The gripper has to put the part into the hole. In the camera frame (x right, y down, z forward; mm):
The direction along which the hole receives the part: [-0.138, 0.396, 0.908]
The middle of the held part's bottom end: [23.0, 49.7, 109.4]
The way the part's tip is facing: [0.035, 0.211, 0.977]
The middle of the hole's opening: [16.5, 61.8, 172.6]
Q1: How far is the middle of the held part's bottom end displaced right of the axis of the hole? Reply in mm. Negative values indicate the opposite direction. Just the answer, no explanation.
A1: -2.2

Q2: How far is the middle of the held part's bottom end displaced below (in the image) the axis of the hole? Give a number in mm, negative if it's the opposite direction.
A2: 14.2

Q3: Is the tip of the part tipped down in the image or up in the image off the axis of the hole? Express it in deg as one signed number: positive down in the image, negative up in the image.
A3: -11.3

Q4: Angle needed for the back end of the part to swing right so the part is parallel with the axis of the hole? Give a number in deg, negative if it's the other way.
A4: 9.8
